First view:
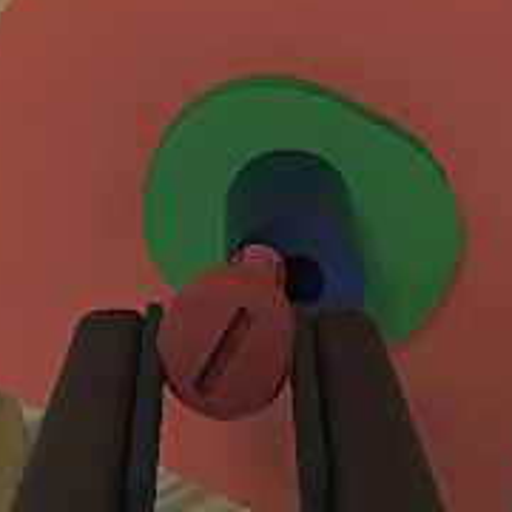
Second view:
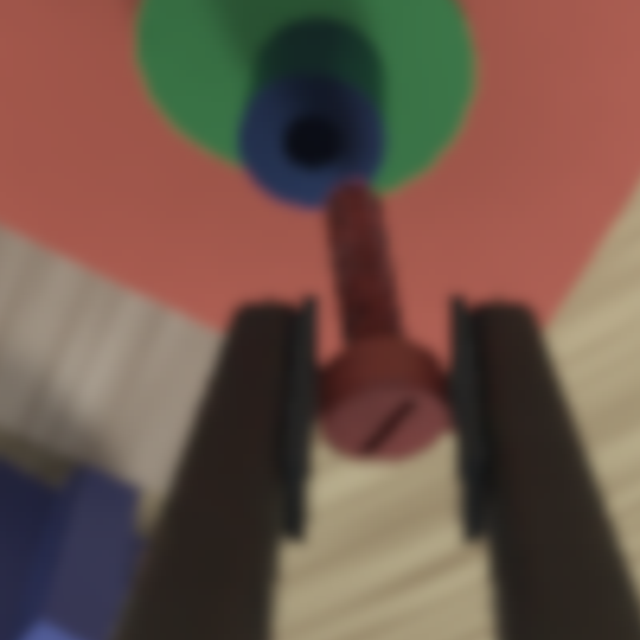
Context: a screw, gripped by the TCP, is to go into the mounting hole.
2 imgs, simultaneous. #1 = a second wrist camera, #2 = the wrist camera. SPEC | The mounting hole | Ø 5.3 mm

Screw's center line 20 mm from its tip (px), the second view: [380, 384]
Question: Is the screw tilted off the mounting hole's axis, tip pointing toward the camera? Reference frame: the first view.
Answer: No
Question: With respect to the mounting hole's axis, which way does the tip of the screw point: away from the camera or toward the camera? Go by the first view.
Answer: Away
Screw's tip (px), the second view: [352, 203]
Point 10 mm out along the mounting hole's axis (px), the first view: [301, 343]
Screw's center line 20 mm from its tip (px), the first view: [230, 334]
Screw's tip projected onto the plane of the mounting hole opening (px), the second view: [353, 179]
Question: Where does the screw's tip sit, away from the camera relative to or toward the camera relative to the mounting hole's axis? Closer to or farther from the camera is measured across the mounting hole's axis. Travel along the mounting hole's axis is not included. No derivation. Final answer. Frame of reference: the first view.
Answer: Toward
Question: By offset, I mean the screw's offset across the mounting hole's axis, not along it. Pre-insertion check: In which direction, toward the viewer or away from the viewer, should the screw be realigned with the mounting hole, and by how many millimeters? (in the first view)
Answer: Away from the viewer, 4 mm
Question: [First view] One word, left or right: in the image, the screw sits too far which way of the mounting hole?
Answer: left
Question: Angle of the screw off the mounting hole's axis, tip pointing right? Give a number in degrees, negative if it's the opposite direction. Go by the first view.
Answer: +6
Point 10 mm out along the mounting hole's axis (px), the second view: [305, 194]
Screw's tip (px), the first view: [257, 272]
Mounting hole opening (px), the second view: [311, 143]
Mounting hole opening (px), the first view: [295, 282]
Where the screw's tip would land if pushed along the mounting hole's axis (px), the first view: [256, 247]
